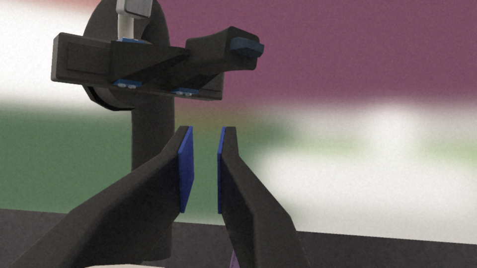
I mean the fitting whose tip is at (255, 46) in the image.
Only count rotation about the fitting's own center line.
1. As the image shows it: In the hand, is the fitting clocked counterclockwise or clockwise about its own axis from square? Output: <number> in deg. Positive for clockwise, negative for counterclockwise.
4
